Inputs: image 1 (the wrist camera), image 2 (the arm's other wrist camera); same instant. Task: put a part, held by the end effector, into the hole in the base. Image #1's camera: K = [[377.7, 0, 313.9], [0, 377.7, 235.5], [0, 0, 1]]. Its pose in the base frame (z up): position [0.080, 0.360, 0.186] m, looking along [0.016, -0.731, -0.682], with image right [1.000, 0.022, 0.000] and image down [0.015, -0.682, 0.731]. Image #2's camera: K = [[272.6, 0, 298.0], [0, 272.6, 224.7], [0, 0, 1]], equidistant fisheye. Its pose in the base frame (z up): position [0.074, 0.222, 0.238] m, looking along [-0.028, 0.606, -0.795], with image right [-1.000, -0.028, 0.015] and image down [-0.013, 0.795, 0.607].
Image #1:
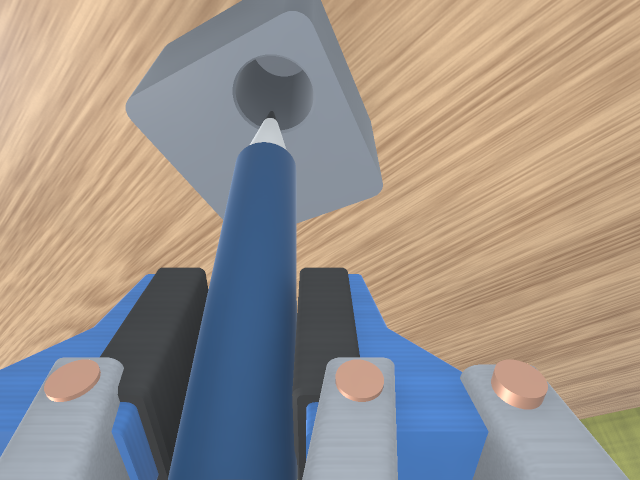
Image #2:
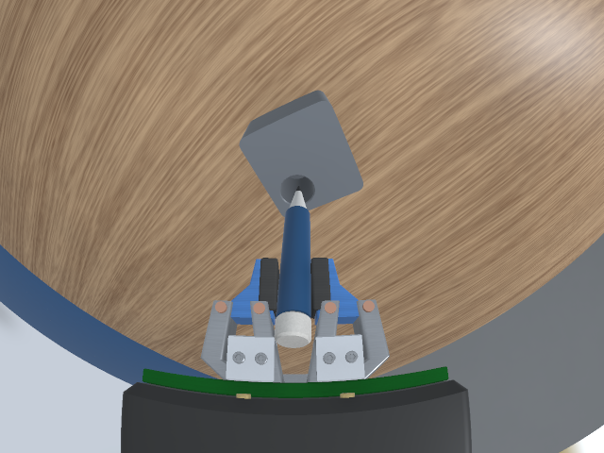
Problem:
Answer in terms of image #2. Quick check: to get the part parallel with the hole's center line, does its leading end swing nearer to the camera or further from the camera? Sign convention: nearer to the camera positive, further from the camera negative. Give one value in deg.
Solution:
-4
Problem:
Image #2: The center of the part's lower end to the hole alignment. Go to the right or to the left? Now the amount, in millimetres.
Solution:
1.1 mm left
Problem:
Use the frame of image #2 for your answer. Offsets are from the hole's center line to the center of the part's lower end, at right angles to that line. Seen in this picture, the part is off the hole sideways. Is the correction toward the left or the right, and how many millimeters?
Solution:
Toward the left, 1.1 mm
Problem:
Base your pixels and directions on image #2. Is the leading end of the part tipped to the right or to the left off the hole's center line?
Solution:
Right
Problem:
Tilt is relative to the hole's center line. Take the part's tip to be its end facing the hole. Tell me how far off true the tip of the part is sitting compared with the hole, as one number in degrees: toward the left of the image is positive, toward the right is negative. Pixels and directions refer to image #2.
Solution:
-2°
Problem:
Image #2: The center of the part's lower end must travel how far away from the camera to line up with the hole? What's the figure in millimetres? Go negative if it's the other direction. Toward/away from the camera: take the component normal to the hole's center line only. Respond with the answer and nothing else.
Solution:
3.9
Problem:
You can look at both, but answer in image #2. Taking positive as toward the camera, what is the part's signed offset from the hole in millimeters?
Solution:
+3.9 mm
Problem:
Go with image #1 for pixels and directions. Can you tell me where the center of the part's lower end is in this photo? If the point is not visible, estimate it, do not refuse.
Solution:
[271, 113]
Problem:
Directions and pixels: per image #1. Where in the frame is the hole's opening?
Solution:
[274, 97]
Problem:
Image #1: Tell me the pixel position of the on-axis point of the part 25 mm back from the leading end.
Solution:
[266, 160]
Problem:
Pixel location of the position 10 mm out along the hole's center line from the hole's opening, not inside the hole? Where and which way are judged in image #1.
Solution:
[271, 115]
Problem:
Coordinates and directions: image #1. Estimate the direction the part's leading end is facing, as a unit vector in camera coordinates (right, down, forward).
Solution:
[-0.04, -0.68, 0.73]
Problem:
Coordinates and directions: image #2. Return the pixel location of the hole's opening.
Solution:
[297, 190]
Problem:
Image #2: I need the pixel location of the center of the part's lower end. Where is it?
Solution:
[298, 186]
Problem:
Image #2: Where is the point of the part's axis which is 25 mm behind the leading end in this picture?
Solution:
[297, 211]
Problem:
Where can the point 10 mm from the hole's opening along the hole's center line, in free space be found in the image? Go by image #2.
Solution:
[297, 199]
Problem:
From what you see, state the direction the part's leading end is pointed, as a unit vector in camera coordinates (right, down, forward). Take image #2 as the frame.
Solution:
[0.02, -0.66, 0.75]
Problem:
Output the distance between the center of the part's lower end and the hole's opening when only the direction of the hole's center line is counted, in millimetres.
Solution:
1.7
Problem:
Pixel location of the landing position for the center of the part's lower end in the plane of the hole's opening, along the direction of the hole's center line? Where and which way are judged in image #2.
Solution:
[298, 185]
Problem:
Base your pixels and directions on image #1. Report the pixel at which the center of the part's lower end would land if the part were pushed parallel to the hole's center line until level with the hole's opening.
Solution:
[272, 110]
